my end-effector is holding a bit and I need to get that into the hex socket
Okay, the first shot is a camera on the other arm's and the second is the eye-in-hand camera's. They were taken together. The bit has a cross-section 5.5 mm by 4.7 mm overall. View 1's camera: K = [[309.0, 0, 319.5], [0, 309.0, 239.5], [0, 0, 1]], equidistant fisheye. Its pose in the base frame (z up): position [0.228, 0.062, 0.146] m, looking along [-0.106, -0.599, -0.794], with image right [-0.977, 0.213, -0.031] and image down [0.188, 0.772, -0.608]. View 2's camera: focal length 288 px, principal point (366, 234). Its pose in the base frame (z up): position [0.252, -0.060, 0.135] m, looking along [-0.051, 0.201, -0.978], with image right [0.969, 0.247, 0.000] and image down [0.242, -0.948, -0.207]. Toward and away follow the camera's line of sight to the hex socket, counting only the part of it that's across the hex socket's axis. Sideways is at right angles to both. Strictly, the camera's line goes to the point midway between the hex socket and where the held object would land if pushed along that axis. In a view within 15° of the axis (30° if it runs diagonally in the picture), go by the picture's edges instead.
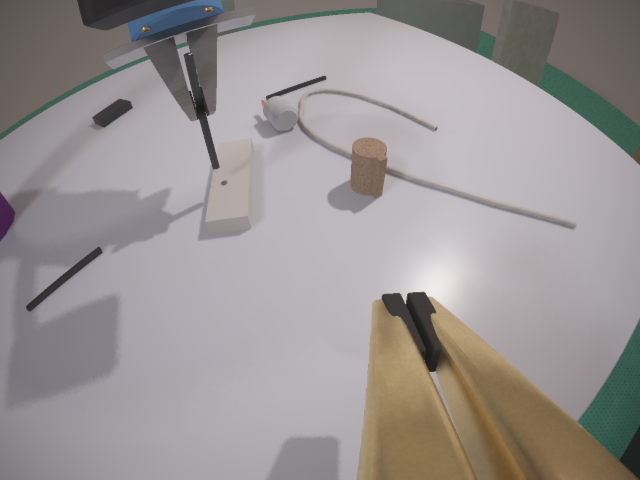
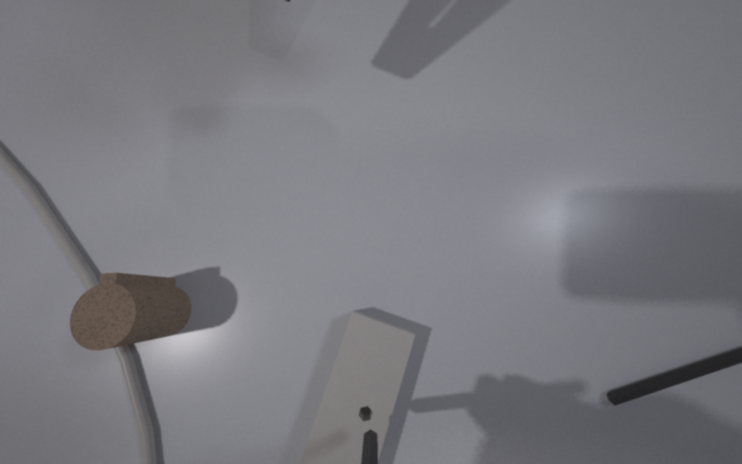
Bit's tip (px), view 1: (216, 167)
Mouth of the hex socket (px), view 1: (224, 182)
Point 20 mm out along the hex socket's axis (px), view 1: (216, 160)
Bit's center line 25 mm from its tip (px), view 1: (207, 136)
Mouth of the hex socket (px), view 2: (365, 413)
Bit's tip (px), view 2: (370, 437)
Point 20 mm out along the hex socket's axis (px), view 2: (365, 438)
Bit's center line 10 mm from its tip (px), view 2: (370, 452)
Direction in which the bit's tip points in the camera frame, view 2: [0.03, 0.22, 0.97]
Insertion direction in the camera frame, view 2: [0.00, 0.21, 0.98]
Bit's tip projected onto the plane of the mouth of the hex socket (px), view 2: (370, 422)
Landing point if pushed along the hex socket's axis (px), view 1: (220, 181)

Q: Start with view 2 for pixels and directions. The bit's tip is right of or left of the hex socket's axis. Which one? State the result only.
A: Right

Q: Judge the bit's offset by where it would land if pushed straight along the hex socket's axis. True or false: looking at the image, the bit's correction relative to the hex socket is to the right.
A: False

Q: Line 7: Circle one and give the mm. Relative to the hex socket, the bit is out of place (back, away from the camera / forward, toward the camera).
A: Back, away from the camera, 2.9 mm

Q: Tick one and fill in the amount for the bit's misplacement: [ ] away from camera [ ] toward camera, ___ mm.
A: Away from camera, 2.9 mm

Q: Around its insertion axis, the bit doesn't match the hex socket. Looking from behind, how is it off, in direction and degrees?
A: Counter-clockwise by 19.1°

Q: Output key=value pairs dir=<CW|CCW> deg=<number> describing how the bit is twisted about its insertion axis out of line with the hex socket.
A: dir=CCW deg=19.1
